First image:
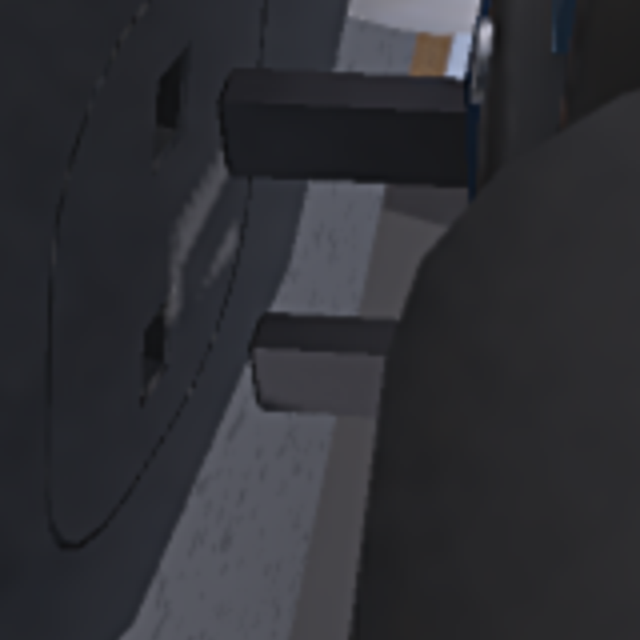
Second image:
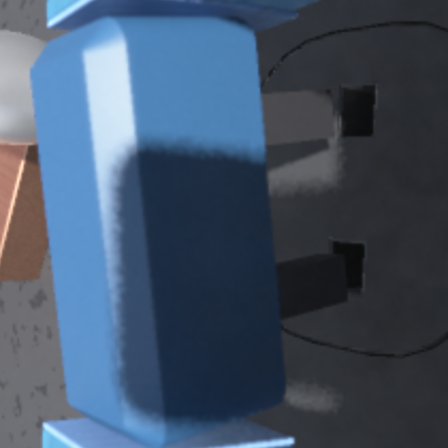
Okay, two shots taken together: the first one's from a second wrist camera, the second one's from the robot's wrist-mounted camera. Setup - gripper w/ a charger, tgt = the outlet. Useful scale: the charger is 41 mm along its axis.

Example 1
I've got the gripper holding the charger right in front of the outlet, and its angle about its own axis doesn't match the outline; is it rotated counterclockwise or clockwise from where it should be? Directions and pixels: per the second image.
It's rotated 3.4° counterclockwise from where it should be.
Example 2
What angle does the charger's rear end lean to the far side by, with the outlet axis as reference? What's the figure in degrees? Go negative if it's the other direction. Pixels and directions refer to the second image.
+8.7
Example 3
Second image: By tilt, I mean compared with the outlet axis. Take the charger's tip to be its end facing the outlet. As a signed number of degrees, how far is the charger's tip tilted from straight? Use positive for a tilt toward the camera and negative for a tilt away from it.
+8.7°
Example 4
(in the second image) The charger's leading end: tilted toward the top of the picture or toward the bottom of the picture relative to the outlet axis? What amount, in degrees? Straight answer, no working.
Up, 9.5°
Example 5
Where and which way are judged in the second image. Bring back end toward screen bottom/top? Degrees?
Toward screen top, 9.5°
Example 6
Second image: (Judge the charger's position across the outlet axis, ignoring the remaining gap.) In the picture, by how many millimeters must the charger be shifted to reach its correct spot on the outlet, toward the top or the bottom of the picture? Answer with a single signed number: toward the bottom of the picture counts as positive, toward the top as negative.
-1.1 mm
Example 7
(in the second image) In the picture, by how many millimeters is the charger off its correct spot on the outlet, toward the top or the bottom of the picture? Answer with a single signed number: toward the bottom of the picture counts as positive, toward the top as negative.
+1.1 mm
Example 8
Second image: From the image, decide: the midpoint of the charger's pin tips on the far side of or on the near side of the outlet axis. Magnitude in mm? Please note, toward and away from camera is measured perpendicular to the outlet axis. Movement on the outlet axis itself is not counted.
Near side, 0.4 mm
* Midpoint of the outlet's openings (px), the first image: (164, 233)
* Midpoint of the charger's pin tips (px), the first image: (241, 247)
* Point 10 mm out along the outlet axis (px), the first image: (294, 271)
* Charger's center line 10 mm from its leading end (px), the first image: (380, 254)
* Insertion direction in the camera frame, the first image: [-0.96, -0.26, 0.15]
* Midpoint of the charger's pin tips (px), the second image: (329, 196)
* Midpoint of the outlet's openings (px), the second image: (351, 189)
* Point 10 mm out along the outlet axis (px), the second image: (311, 186)
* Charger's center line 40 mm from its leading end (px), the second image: (78, 240)
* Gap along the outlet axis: 6.1 mm
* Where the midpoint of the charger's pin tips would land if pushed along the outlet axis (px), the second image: (352, 197)
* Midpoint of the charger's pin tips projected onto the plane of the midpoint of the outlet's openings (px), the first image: (163, 224)
